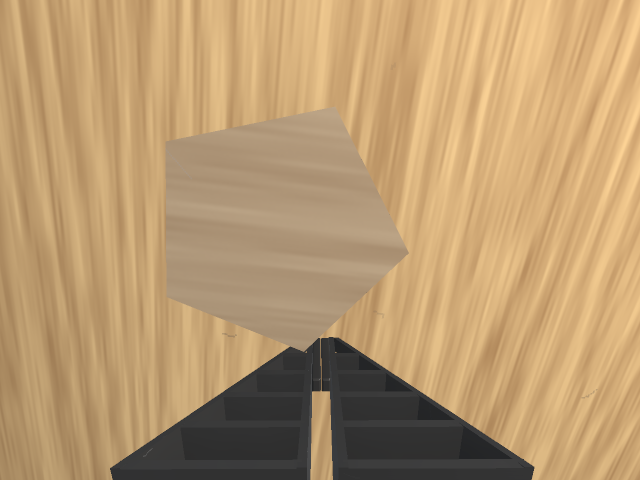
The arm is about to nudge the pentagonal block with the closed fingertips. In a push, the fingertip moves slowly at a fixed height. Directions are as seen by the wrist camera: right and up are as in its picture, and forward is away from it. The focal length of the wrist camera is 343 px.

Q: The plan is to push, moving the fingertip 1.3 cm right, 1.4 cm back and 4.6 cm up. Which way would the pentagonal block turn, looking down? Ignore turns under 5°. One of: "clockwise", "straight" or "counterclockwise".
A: counterclockwise
